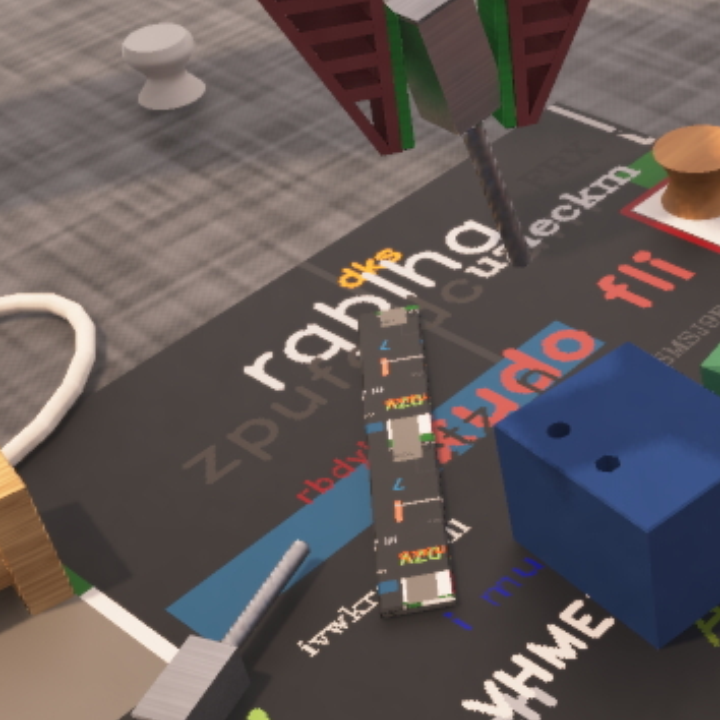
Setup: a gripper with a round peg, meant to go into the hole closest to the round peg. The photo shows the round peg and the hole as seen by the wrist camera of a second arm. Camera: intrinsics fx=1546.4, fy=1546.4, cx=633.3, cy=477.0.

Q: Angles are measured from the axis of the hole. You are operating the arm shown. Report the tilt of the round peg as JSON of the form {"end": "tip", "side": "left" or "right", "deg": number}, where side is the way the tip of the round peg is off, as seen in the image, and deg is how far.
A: {"end": "tip", "side": "right", "deg": 10}
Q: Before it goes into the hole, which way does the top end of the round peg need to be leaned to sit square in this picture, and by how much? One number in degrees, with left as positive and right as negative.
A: -10°
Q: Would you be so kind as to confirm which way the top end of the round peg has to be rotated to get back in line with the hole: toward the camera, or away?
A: Away
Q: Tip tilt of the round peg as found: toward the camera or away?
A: As found, the tip is tilted 3° away from the camera.
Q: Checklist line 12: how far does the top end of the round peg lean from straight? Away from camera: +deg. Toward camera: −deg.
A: -3°
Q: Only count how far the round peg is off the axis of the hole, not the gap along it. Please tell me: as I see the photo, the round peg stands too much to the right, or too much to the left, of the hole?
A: Too much to the left
